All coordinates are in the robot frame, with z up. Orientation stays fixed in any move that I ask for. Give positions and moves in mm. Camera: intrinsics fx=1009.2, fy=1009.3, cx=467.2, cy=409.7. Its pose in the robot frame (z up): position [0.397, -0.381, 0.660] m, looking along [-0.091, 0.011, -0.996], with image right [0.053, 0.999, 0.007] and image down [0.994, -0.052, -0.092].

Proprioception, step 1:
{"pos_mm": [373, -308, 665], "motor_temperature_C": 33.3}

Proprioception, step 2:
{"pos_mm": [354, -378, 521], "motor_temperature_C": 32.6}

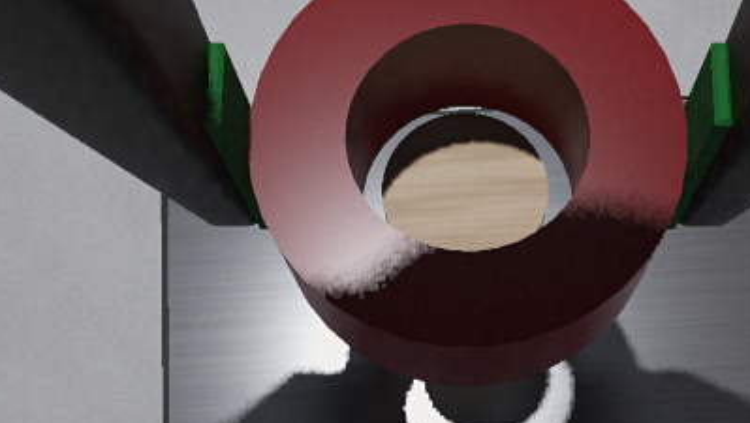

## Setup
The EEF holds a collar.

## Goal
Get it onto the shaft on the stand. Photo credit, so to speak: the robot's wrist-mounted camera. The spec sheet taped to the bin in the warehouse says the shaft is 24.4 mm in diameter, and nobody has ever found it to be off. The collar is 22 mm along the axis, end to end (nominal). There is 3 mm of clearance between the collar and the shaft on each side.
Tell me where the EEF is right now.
[354, -378, 521]
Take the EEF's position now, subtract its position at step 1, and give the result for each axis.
[-19, -70, -144]
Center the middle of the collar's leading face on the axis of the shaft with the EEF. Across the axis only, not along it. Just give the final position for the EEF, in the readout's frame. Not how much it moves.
[351, -378, 521]
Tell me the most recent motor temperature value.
32.6 C
